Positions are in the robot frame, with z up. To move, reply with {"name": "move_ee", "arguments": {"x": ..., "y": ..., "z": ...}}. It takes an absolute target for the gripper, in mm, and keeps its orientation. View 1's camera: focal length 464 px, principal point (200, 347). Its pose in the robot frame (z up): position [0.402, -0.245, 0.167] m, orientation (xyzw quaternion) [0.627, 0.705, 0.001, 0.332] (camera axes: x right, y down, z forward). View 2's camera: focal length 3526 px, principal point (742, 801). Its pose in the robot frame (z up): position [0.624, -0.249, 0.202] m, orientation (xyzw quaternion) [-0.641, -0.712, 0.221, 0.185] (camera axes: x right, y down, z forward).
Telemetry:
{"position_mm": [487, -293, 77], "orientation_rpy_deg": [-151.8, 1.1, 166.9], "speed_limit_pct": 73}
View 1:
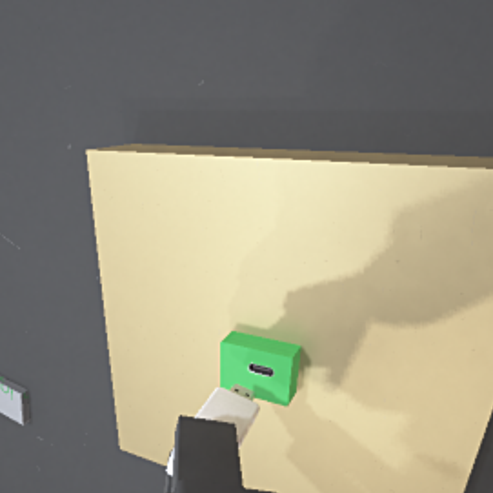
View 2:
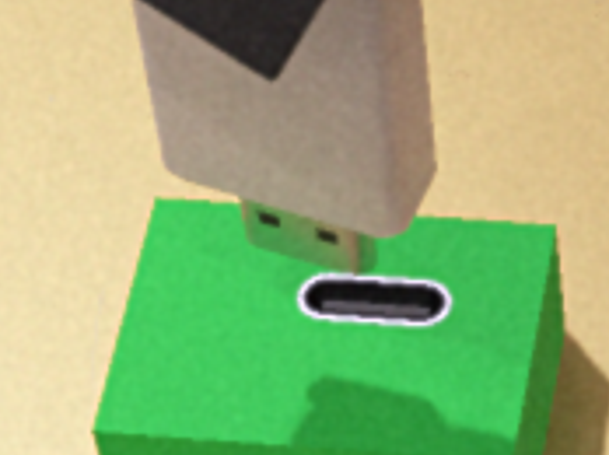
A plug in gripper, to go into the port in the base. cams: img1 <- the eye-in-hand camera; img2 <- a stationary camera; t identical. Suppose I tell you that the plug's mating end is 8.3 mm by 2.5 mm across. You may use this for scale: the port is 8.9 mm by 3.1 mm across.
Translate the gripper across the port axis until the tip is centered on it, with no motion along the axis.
{"name": "move_ee", "arguments": {"x": 483, "y": -291, "z": 77}}
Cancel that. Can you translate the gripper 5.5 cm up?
{"name": "move_ee", "arguments": {"x": 487, "y": -293, "z": 132}}
